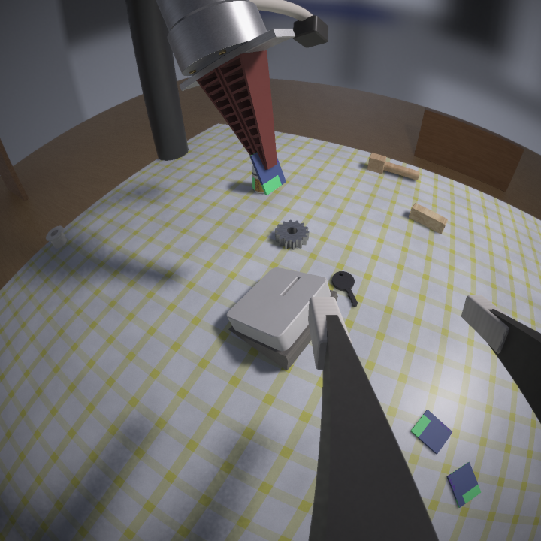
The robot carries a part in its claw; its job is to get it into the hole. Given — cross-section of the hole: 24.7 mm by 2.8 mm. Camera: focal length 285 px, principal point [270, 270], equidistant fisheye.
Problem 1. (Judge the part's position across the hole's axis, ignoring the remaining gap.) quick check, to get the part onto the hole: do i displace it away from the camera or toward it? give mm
toward the camera, 13.1 mm
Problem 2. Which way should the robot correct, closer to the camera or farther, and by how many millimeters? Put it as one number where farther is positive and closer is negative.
-13.1 mm
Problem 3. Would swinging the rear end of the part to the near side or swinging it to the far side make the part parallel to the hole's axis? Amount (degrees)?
near side, 1°
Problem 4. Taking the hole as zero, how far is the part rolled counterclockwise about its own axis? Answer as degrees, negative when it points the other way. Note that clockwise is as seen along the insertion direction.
0
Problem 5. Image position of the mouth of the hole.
[290, 285]
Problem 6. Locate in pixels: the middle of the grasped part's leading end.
[276, 188]
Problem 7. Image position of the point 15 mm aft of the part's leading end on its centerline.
[269, 170]
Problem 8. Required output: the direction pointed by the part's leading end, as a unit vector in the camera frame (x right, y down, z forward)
[0.34, 0.79, 0.51]
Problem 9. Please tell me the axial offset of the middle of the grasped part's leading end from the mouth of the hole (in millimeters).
80.8 mm
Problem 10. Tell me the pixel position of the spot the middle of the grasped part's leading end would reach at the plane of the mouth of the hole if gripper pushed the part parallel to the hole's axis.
[304, 271]
